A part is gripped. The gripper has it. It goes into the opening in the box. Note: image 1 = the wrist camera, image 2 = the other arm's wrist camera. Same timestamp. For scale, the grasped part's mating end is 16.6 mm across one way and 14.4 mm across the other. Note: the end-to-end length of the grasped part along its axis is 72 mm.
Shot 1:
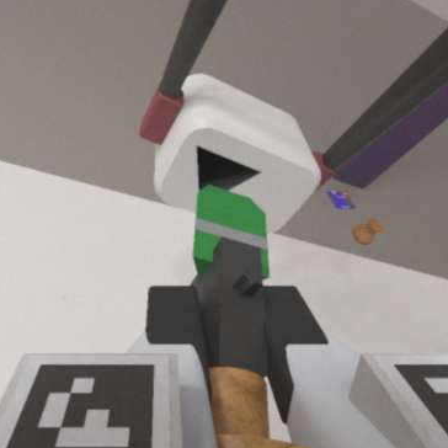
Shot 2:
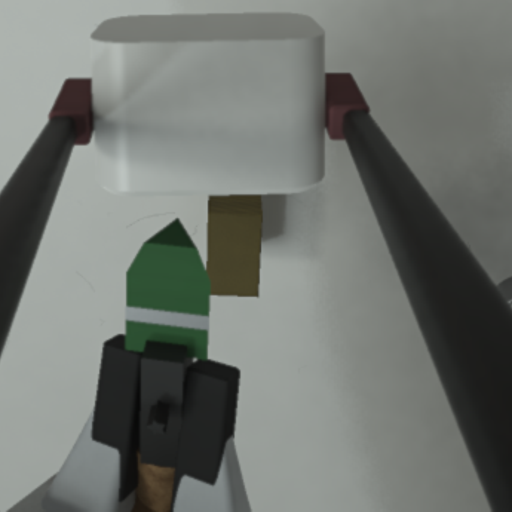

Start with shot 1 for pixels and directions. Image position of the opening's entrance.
[219, 176]

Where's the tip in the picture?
[223, 199]

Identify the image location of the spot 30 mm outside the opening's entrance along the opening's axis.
[232, 255]

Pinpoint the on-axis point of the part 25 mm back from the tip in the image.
[221, 283]

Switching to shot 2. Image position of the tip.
[173, 235]

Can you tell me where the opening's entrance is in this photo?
[177, 169]

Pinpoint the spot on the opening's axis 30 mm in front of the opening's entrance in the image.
[180, 311]

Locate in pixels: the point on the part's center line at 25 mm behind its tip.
[170, 340]

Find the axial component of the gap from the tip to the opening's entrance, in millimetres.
12.9

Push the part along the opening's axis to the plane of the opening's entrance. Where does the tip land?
[171, 173]

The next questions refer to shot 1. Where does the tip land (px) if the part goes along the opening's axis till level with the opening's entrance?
[218, 170]

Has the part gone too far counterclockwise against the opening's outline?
Yes

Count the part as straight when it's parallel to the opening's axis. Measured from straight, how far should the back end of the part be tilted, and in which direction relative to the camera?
4.3°, toward the camera

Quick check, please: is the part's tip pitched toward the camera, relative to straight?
Yes

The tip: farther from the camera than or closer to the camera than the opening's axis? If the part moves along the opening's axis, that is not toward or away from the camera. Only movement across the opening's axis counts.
closer

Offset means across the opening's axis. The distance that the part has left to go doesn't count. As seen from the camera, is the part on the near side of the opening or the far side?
near

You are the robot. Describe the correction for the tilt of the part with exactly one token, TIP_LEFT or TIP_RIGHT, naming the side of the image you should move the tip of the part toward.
TIP_LEFT

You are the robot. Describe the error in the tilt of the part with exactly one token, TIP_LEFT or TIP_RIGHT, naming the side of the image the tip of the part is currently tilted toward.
TIP_RIGHT

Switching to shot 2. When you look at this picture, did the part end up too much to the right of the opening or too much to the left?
left

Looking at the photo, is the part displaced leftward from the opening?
Yes

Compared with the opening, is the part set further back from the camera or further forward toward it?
Further forward

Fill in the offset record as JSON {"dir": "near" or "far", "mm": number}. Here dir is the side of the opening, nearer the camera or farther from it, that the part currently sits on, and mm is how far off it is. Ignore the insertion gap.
{"dir": "near", "mm": 1.5}
